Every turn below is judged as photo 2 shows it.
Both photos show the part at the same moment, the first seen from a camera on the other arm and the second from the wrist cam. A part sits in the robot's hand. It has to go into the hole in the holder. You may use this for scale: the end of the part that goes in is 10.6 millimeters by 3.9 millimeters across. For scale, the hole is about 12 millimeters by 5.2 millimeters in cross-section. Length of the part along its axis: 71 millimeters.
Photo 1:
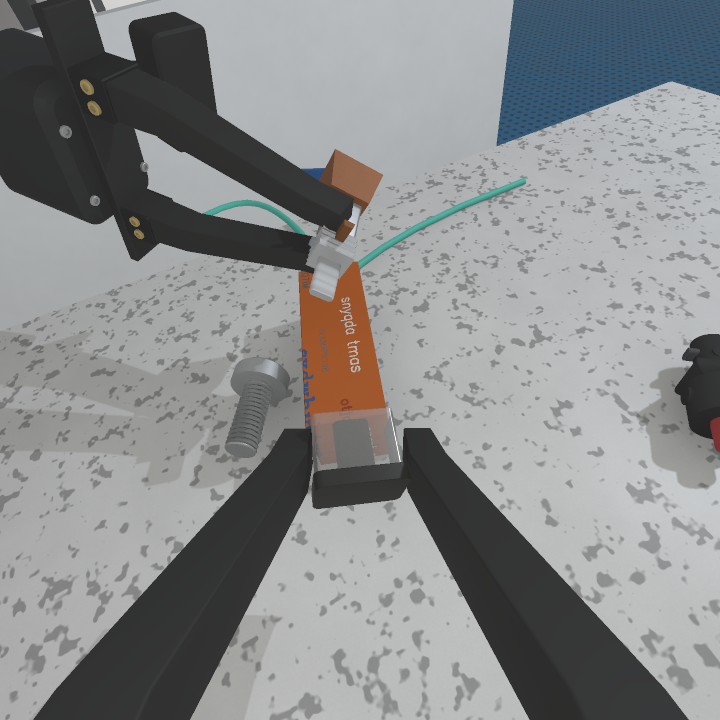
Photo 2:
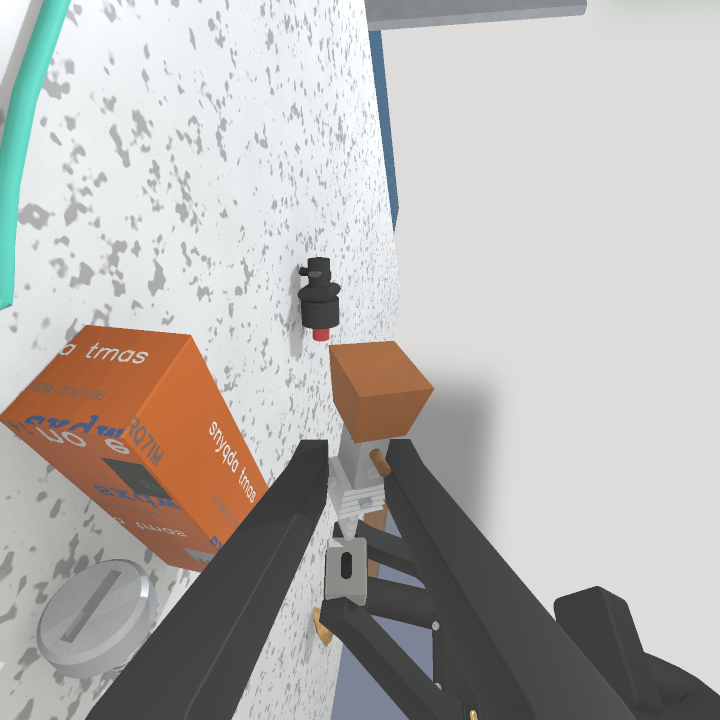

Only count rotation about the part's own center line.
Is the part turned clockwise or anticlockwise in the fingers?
Anticlockwise
